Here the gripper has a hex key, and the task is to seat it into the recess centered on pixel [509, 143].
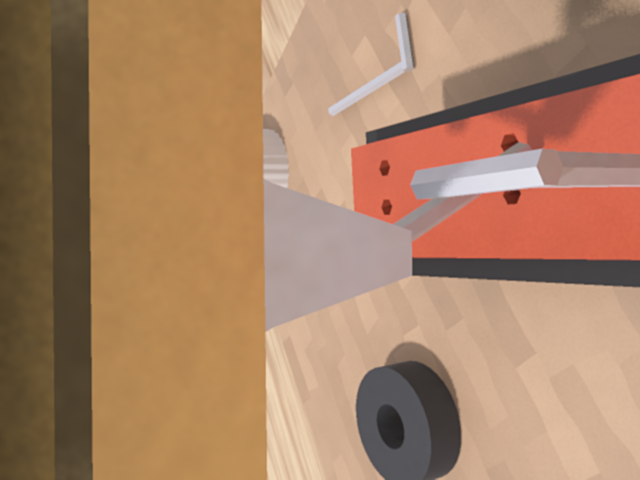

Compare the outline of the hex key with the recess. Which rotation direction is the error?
Clockwise
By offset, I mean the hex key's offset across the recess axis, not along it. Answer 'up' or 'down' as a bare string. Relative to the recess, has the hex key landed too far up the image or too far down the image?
down
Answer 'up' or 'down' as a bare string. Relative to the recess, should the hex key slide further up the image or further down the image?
up
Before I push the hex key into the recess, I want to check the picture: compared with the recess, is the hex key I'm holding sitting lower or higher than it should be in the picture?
lower
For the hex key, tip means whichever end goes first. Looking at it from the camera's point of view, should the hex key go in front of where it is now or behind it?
behind
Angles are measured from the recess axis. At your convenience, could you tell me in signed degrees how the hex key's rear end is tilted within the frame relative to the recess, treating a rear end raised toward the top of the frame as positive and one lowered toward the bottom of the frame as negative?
-25°
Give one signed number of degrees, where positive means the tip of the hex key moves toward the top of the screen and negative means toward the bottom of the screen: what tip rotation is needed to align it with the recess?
-25
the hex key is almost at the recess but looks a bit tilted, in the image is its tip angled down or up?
its tip is angled up.
